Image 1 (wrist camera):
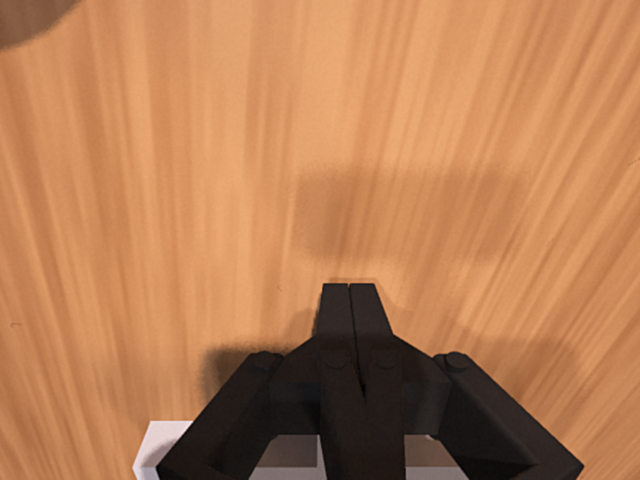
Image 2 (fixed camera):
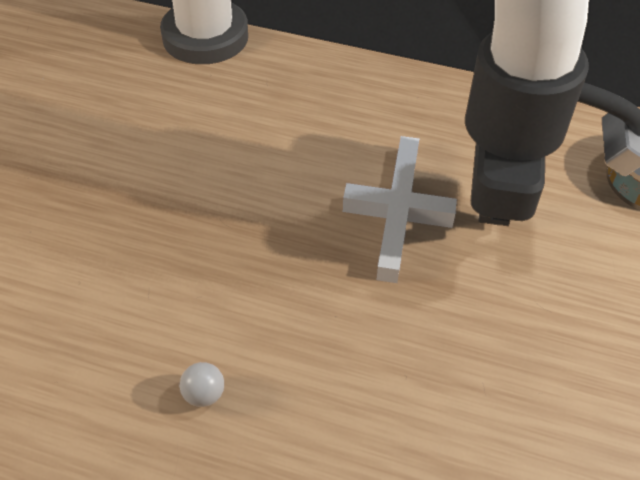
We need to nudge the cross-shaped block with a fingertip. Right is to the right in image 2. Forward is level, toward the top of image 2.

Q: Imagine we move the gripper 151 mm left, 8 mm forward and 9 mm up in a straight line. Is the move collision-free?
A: No
